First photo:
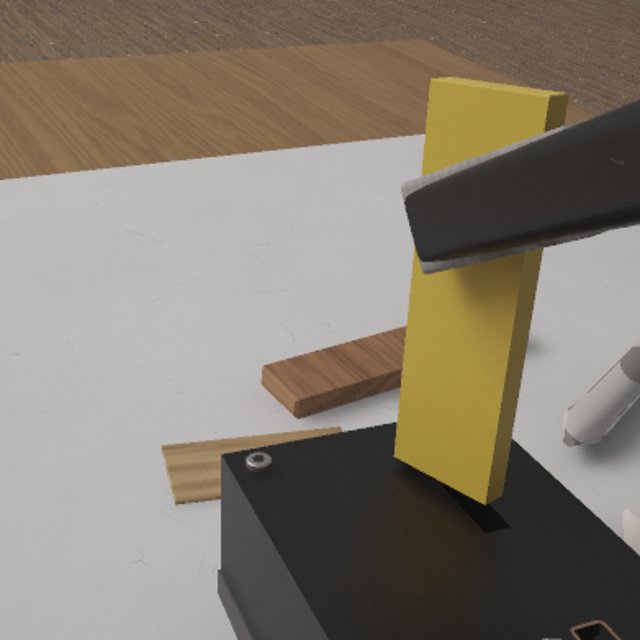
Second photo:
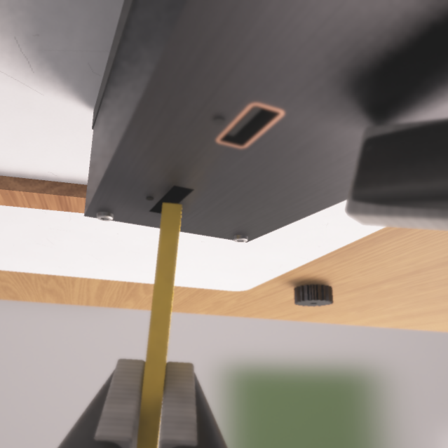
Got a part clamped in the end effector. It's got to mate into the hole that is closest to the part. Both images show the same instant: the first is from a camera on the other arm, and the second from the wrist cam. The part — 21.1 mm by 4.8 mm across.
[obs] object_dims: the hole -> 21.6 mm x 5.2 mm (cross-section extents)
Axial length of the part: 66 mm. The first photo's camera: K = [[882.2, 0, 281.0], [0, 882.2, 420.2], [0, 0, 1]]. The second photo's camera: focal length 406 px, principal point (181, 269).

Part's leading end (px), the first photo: (446, 476)
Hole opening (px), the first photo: (465, 494)
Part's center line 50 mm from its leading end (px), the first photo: (482, 198)
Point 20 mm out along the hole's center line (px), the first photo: (483, 398)
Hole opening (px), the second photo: (169, 201)
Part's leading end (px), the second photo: (172, 213)
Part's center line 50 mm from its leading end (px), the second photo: (152, 403)
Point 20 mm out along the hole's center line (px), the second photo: (164, 276)
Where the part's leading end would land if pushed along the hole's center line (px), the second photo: (173, 206)
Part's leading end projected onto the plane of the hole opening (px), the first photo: (444, 485)

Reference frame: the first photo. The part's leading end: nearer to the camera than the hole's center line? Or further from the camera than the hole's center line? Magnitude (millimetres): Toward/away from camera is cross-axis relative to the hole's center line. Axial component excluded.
Further, 1.5 mm

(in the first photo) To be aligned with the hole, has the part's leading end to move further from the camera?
No

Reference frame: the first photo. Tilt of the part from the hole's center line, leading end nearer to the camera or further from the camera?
Nearer

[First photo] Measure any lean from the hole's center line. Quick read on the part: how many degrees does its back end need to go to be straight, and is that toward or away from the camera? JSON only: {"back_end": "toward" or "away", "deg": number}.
{"back_end": "toward", "deg": 4}

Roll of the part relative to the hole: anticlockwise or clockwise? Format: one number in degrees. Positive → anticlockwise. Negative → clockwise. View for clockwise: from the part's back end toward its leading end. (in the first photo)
19

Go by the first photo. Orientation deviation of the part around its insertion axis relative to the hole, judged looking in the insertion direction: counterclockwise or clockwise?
counterclockwise

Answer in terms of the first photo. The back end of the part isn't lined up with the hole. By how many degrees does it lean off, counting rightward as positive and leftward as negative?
-2°
